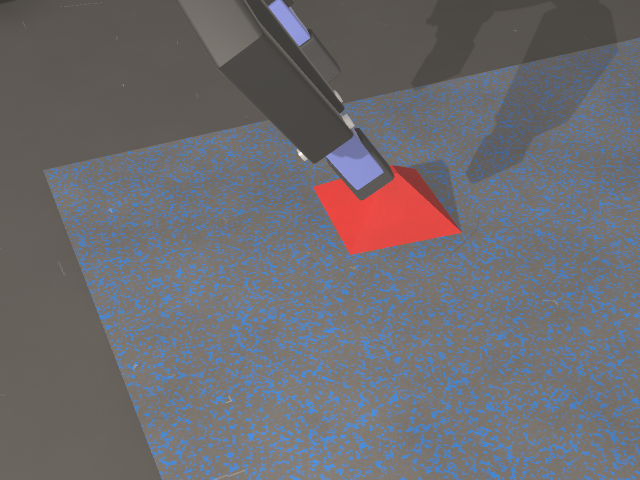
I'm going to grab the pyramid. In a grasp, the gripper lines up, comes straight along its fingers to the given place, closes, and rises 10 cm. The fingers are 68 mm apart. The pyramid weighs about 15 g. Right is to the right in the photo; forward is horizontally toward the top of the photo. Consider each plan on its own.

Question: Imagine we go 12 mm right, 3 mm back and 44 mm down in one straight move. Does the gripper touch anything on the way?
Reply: Yes.

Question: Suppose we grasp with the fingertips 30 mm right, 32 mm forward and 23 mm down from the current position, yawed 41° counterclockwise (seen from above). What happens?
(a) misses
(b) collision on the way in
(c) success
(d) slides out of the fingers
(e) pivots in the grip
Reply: a

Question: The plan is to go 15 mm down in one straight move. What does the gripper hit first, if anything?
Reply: Nothing
